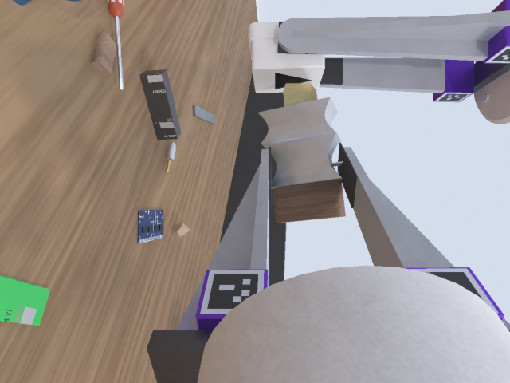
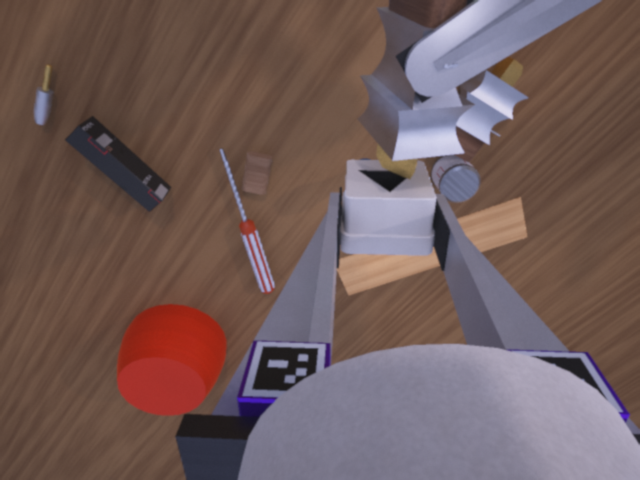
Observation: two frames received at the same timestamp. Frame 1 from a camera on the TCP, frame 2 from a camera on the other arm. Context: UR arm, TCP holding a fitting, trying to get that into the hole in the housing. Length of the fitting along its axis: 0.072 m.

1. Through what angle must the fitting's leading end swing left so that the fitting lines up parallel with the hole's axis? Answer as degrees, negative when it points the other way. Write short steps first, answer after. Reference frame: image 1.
Leading end at [296, 86]
50 mm back along its center line: [306, 178]
If it were straight, that would be at [298, 179]
The difference has a component of 7.3 px right
At about 1.93 px/mm, that's 7.3 / 1.93 = 3.8 mm
Its rear end leans asin(3.8 / 50) = 4° that way, so its leading end points left
Final answer: -4
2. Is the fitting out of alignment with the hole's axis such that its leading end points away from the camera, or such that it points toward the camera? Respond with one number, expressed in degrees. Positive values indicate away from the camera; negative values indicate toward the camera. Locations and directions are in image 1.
1
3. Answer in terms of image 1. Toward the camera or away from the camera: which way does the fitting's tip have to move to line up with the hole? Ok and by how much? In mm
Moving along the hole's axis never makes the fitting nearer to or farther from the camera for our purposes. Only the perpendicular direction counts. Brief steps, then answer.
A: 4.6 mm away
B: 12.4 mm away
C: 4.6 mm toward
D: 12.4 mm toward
Image 1: leading end at [296, 86], hole at [287, 81]
Image 2: leading end at [402, 170], hole at [387, 177]
Let g be the gap along the axis, d the offset away from image 1's camera, and s the offset to the right in image 1
s ≈ 4.8 mm
In image 1 it looks 2.9 mm out along the axis: 0.93 g + 0.38 d = 2.9
In image 2 it looks 5.3 mm across the axis (right is positive): -0.99 d + 0.15 s = 5.3
Solving: g = 5.0 mm, d = -4.6 mm
Final answer: A
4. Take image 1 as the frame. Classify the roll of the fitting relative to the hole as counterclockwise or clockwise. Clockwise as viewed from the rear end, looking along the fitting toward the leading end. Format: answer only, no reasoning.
counterclockwise
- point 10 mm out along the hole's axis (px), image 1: [287, 98]
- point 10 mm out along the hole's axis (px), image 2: [389, 153]
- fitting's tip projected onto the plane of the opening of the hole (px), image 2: [400, 182]
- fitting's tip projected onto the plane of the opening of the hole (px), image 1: [296, 77]
